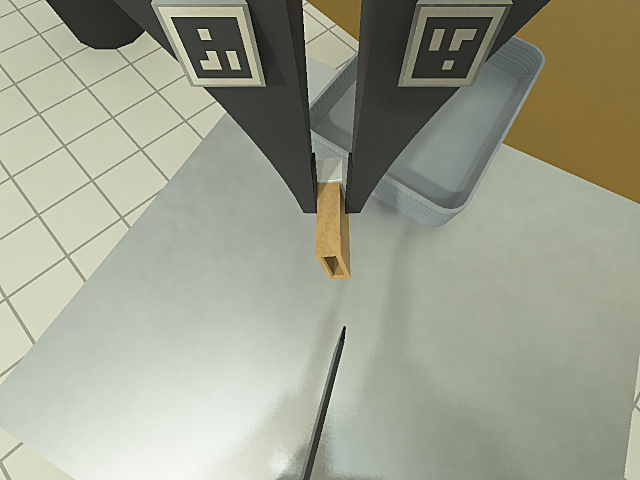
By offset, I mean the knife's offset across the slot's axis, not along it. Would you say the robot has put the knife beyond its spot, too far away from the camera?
Yes

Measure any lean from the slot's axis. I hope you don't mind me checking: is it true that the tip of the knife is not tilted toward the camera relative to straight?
Yes

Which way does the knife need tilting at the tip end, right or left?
Left

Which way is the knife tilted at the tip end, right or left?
Right

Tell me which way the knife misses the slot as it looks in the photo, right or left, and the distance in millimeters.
Right, 4 millimeters
